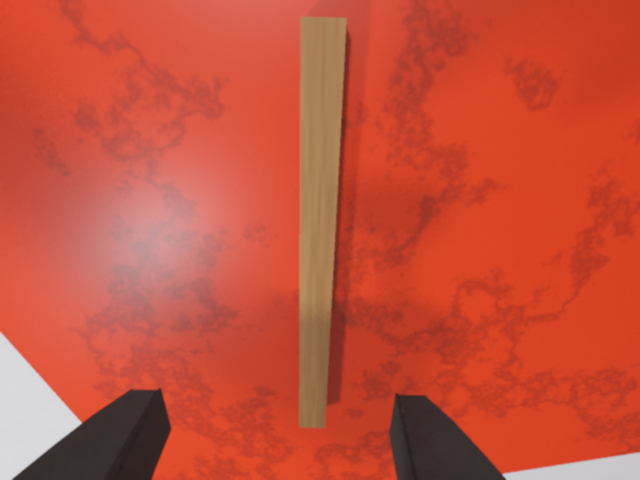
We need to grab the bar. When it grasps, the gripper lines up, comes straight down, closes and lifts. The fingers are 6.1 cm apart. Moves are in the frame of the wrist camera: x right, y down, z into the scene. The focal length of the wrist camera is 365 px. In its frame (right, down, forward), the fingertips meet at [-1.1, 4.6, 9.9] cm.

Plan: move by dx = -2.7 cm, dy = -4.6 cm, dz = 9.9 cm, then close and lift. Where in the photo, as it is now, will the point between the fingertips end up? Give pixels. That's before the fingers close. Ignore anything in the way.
[249, 241]

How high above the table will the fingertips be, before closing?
0.8 cm

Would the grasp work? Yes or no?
No
